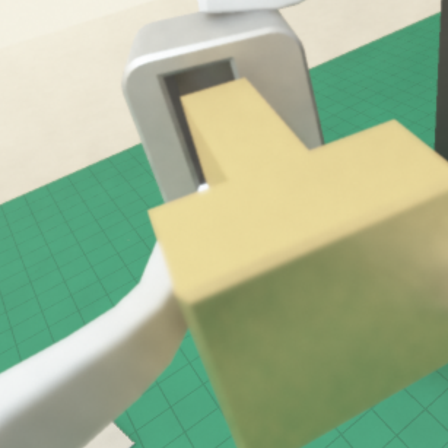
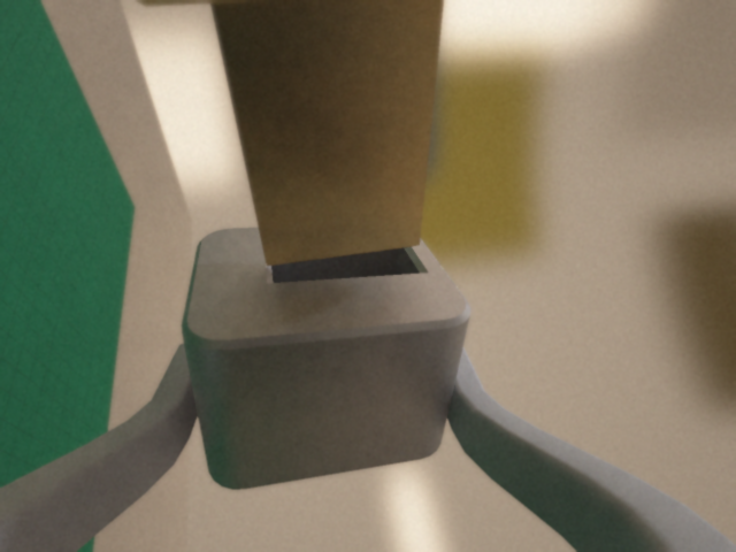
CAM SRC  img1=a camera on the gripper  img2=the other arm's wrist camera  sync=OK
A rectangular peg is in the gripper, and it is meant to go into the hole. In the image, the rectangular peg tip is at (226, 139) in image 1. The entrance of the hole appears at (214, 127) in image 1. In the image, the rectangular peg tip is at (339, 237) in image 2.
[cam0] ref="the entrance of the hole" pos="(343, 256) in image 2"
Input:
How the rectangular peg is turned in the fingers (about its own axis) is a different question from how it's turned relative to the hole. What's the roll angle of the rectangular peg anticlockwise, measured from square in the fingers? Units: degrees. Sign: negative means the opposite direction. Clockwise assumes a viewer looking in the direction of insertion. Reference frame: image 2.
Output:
8

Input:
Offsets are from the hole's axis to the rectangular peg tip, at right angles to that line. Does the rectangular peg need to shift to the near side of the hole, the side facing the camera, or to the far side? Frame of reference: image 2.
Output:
far

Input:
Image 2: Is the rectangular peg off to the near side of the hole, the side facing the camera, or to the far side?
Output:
near

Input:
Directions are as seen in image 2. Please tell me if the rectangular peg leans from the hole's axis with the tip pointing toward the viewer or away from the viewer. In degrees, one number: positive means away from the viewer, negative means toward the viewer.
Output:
12

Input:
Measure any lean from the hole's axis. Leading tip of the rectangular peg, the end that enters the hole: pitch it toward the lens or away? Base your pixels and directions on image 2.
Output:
Toward the lens

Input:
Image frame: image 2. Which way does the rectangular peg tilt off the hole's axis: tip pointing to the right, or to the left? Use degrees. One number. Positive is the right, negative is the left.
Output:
4

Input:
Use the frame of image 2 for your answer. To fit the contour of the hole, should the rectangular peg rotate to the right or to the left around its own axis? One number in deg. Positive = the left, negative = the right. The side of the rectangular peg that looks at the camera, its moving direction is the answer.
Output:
-1

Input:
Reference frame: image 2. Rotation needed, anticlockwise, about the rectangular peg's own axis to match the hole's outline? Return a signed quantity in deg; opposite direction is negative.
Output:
1
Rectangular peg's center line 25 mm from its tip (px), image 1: (266, 201)
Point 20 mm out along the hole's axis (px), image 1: (219, 168)
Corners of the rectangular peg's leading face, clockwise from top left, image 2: (271, 227), (395, 212), (410, 247), (274, 265)
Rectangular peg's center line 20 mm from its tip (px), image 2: (333, 130)
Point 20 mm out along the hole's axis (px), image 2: (347, 150)
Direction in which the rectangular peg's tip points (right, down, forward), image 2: [0.00, 0.73, 0.68]
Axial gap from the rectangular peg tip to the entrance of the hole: 5 mm
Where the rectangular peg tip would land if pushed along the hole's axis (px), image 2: (338, 261)
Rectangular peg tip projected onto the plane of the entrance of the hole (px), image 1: (224, 130)

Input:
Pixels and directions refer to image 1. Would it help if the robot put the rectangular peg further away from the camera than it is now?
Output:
No

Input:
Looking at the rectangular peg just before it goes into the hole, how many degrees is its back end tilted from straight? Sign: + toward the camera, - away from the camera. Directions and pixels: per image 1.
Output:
-5°
